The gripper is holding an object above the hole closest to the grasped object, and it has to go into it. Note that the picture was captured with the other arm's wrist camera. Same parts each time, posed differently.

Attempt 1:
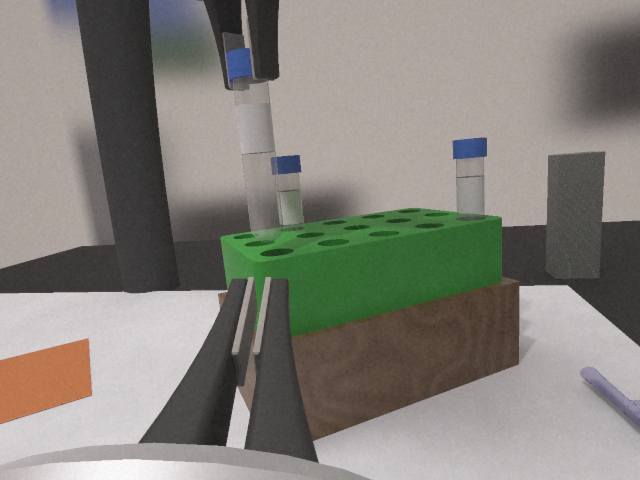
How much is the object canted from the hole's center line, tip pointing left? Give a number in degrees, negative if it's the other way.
0.0

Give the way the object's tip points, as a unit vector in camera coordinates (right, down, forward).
[0.09, 0.98, 0.20]

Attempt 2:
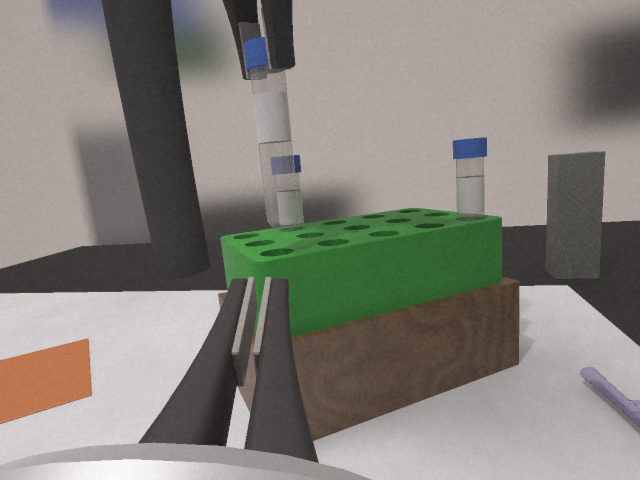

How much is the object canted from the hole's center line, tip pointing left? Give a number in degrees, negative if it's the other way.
0.0

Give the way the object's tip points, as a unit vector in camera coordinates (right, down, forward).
[0.09, 0.98, 0.20]

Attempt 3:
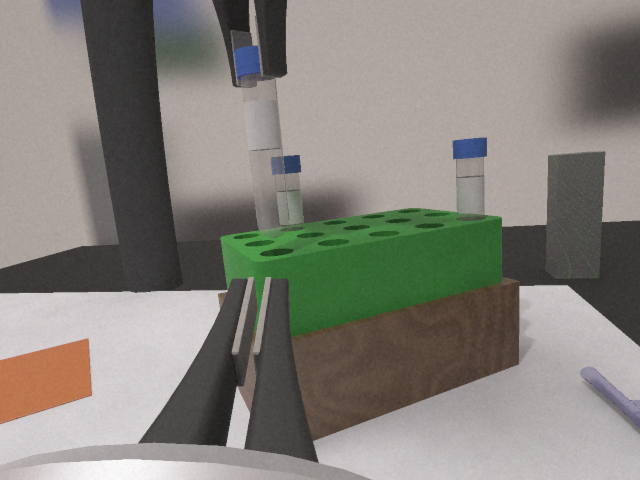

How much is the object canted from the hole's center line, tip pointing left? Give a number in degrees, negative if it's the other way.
+0.2

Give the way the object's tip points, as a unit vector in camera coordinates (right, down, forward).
[0.08, 0.98, 0.20]

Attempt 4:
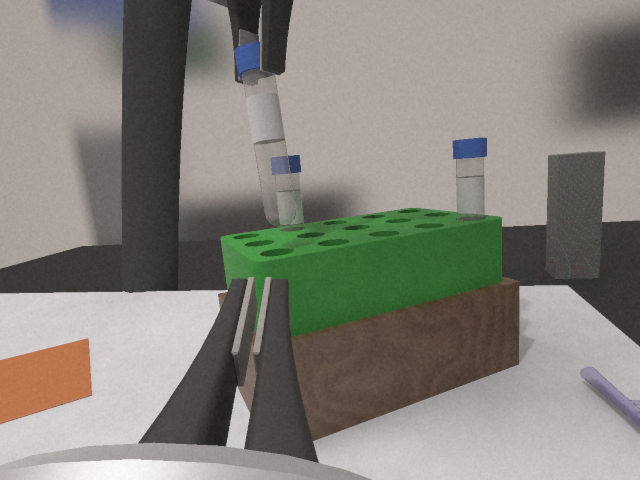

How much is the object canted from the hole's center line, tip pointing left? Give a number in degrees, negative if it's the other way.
-3.1

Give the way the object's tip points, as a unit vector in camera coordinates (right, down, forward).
[0.15, 0.98, 0.14]

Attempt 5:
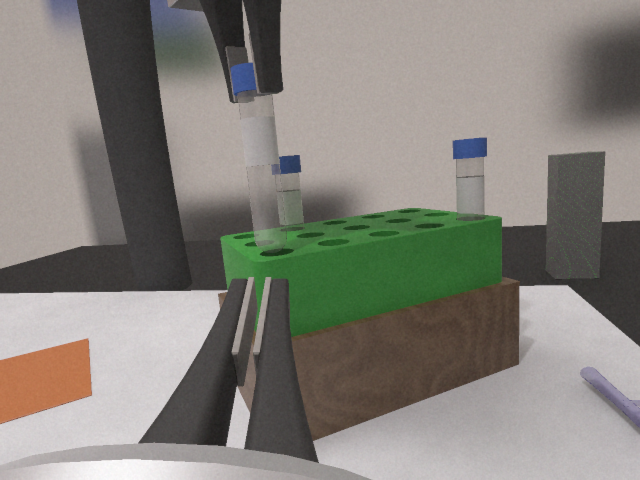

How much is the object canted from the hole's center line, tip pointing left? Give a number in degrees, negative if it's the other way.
0.0

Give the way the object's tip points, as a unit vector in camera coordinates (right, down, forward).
[0.09, 0.98, 0.20]

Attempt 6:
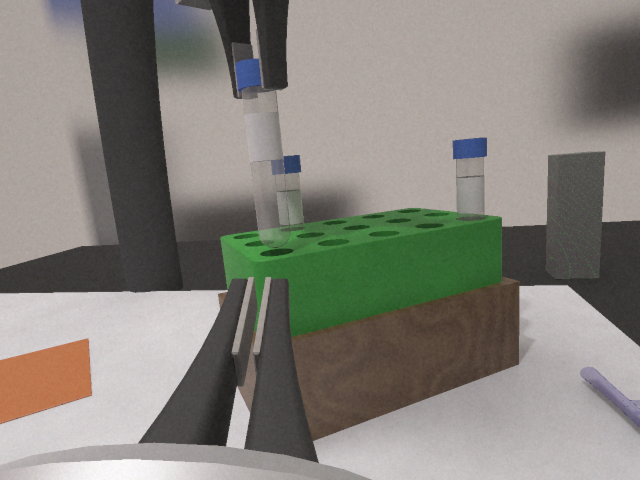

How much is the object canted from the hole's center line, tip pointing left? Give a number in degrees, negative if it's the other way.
0.0

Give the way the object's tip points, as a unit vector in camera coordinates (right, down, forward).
[0.09, 0.98, 0.20]

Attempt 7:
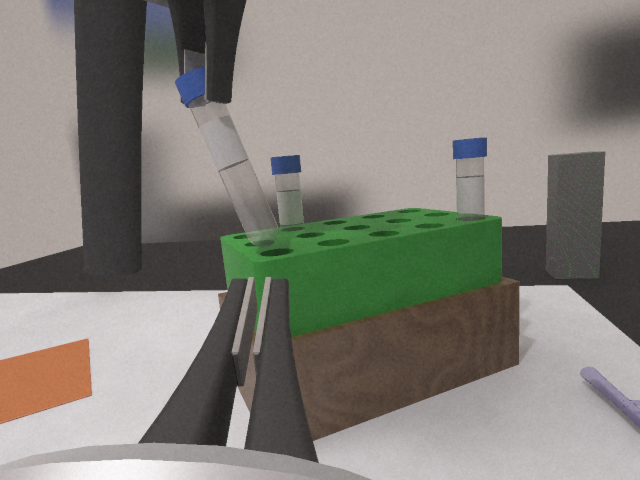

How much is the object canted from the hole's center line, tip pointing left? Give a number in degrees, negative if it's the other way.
-17.0

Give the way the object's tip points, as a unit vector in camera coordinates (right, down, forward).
[0.38, 0.91, 0.17]

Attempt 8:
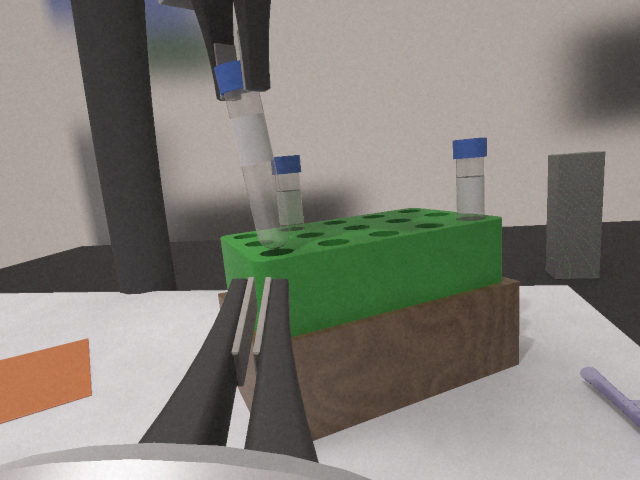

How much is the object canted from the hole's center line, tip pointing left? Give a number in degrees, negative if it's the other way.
-6.2

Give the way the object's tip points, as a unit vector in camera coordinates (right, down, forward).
[0.19, 0.95, 0.26]
